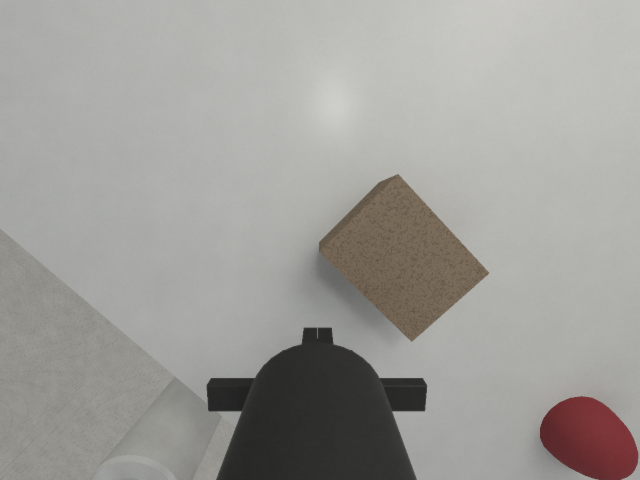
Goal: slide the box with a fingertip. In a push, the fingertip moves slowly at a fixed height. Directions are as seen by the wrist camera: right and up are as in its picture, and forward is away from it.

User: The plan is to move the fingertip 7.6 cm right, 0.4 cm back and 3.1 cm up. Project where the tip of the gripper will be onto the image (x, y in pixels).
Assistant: (415, 296)

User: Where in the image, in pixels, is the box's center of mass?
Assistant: (394, 255)

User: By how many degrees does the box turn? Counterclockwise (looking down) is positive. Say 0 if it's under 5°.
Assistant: 32
